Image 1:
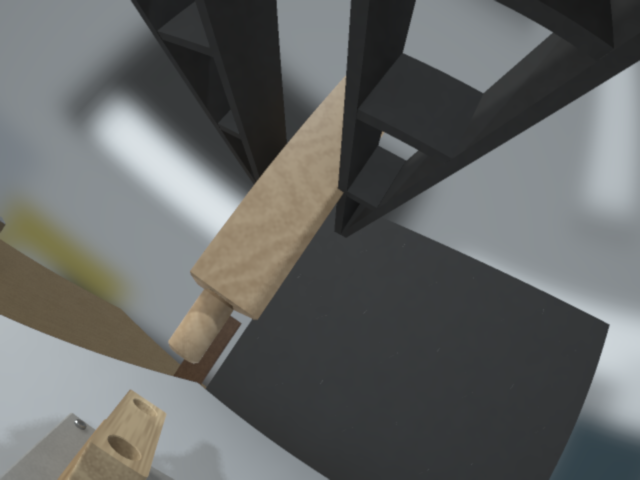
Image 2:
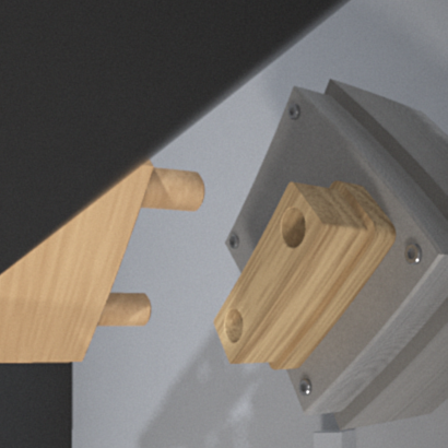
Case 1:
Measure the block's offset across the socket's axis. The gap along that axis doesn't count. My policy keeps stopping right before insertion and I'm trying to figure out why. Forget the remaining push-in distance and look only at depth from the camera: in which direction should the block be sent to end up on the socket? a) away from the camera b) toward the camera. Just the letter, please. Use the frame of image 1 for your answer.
a
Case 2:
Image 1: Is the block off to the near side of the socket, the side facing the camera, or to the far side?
near
